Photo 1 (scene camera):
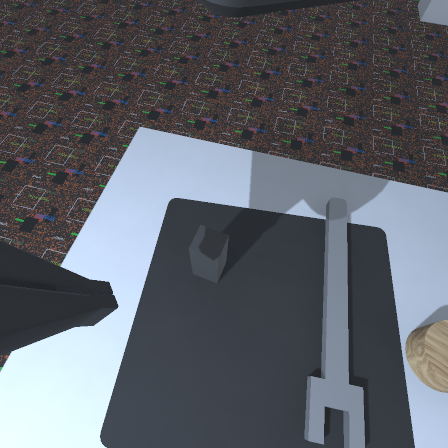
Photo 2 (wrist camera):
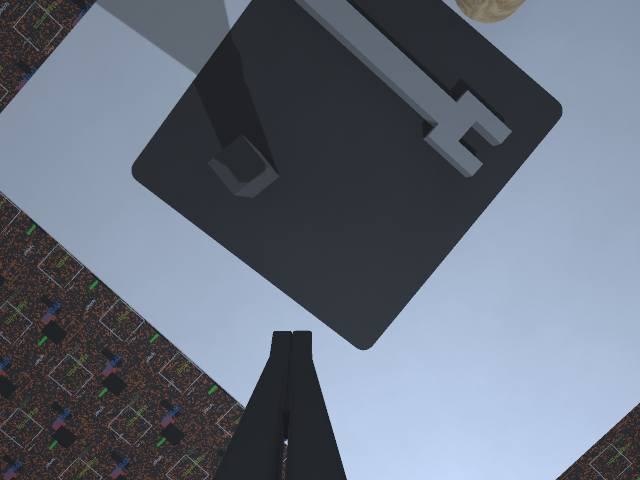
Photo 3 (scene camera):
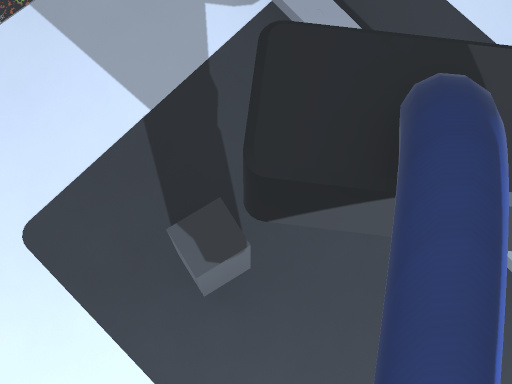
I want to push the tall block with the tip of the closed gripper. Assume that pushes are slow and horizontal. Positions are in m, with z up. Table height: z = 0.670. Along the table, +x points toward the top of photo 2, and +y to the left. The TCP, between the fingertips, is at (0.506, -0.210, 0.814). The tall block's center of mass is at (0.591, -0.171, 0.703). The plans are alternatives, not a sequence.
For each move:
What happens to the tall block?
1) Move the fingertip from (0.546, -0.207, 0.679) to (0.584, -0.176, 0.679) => It slides along with almost no turn.
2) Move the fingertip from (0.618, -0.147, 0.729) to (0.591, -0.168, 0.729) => It starts to tip over.
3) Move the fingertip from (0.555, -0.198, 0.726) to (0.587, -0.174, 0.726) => It starts to tip over.
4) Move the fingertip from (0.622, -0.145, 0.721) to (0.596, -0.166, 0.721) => It starts to tip over.
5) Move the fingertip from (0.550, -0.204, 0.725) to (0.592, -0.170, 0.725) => It starts to tip over.
